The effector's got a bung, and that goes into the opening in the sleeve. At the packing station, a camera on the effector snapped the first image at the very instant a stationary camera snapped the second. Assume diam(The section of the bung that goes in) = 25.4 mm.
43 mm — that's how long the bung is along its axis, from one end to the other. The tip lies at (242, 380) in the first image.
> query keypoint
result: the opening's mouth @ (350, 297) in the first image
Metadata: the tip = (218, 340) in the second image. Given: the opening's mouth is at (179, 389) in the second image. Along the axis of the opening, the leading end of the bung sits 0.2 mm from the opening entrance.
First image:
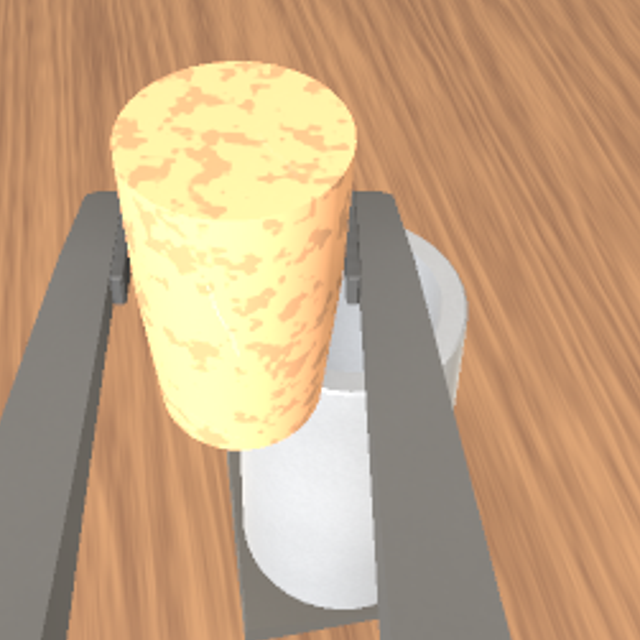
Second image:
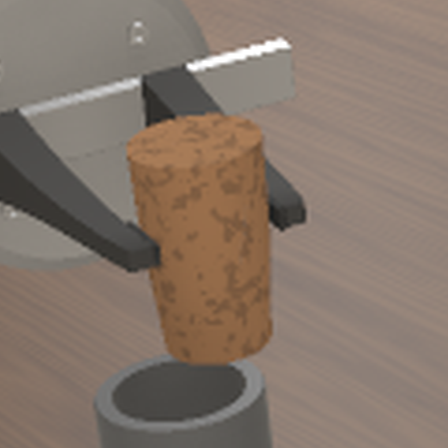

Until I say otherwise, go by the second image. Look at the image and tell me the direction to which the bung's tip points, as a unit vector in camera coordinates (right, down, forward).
[0.11, 0.95, 0.28]

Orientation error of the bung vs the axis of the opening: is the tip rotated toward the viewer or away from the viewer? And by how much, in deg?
away, 0.3 deg

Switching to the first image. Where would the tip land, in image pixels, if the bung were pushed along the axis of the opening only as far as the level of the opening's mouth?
(242, 381)

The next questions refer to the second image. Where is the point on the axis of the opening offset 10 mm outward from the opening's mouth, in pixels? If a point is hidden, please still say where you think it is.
(173, 343)

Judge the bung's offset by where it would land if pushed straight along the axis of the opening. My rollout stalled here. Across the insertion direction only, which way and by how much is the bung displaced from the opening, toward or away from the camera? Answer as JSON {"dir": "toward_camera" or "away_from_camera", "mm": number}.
{"dir": "away_from_camera", "mm": 19.1}

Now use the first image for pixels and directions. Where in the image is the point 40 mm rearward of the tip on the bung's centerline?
(234, 156)

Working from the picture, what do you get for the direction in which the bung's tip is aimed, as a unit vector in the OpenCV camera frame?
[0.00, 0.79, 0.61]

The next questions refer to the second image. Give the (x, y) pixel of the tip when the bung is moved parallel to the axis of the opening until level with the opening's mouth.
(219, 340)

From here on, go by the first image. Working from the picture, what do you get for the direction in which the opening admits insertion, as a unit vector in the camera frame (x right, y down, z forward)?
[0.00, 0.79, 0.62]

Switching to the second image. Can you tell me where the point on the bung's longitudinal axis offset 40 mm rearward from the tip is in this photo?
(195, 155)
